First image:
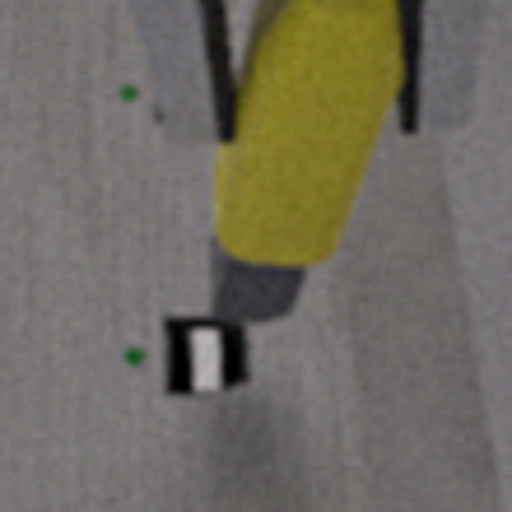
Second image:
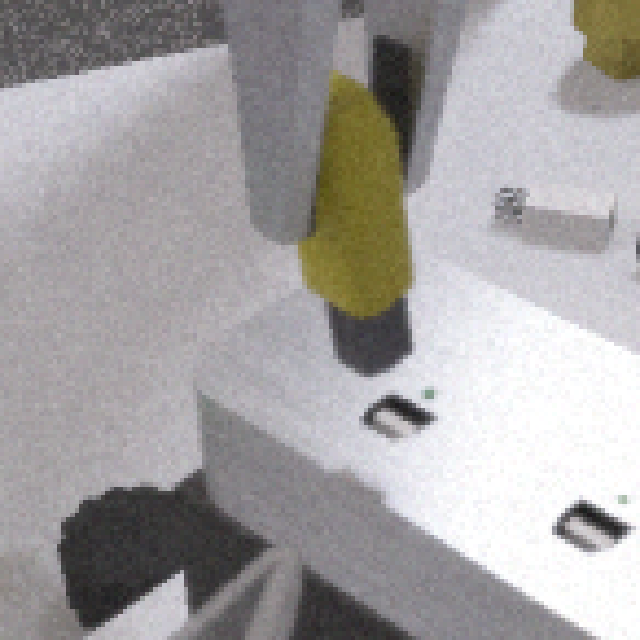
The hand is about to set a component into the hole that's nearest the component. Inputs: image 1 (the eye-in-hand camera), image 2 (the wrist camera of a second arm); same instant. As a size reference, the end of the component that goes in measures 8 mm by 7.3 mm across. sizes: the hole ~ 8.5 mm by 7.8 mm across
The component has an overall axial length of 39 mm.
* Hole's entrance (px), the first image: [206, 355]
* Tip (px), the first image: [249, 286]
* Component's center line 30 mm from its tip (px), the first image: [320, 61]
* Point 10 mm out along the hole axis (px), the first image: [207, 295]
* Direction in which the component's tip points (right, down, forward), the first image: [-0.17, 0.64, 0.75]
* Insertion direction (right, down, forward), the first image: [-0.03, 0.65, 0.76]
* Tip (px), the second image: [372, 355]
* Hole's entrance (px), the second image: [395, 417]
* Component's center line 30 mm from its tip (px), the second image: [339, 162]
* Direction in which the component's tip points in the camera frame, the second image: [0.10, 0.68, 0.73]
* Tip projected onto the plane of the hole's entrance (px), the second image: [373, 429]
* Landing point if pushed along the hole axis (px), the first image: [246, 358]
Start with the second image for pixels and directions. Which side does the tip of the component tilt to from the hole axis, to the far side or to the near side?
Far side
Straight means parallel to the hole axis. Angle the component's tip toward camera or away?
toward
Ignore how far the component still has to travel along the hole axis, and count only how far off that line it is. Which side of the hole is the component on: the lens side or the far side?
the lens side
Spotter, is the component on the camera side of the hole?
Yes
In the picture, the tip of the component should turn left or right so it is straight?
left
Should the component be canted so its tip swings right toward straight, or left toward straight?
Left
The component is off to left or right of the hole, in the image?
Left
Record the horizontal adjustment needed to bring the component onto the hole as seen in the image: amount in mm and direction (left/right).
2.9 mm right
